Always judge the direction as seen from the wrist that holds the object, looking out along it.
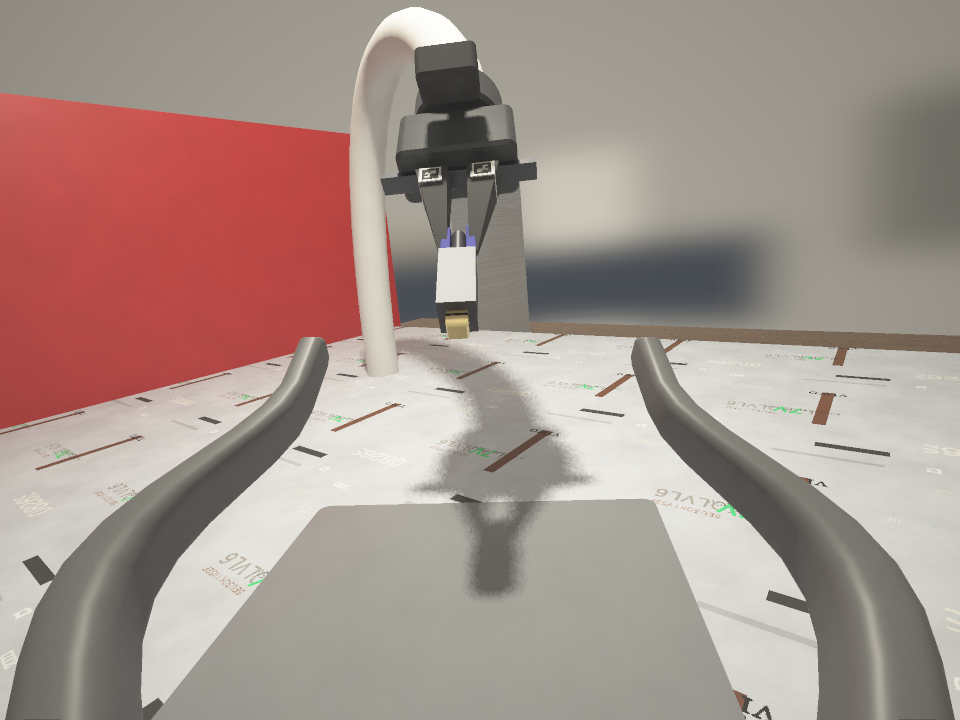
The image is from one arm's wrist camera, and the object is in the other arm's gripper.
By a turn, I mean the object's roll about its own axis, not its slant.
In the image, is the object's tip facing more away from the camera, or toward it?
toward
